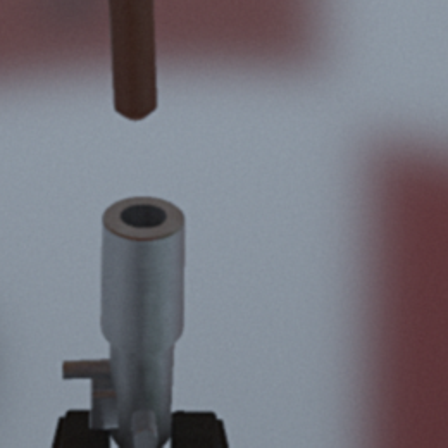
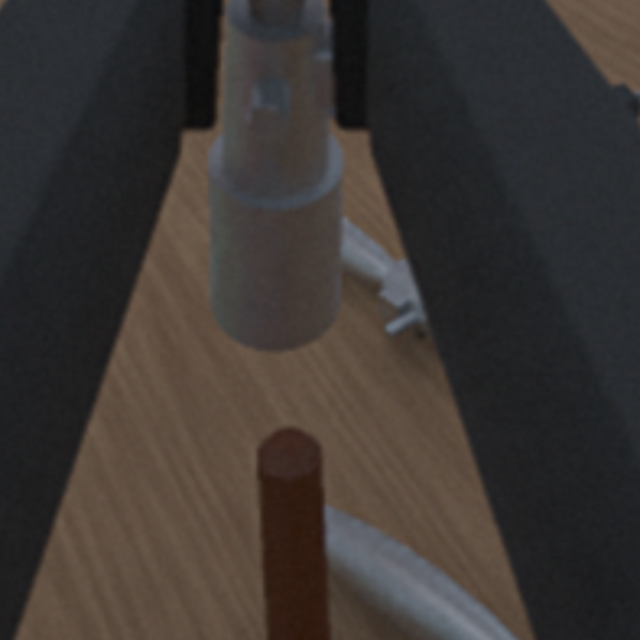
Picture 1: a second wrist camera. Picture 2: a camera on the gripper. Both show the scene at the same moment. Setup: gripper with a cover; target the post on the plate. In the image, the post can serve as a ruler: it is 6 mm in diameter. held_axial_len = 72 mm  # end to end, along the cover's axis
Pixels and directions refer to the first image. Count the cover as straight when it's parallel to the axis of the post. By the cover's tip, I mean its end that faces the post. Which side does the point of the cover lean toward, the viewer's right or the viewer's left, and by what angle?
The viewer's right, 3.2°
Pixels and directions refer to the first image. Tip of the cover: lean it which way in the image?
Left
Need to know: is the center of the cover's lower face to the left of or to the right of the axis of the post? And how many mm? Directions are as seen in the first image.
0.4 mm right
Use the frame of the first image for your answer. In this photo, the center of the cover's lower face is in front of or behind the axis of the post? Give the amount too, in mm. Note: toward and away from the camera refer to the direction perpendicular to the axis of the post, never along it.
1.4 mm in front
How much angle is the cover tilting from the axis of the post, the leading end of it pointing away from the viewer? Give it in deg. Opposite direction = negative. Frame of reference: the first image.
10.5
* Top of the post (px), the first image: [136, 114]
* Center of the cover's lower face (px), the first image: [143, 215]
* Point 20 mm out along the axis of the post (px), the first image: [141, 242]
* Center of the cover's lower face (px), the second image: [275, 300]
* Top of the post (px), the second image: [288, 439]
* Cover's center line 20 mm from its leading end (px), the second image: [275, 112]
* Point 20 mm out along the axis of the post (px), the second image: [278, 234]
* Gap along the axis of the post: 14.6 mm
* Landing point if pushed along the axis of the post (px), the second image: [283, 451]
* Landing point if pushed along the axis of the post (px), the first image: [139, 120]
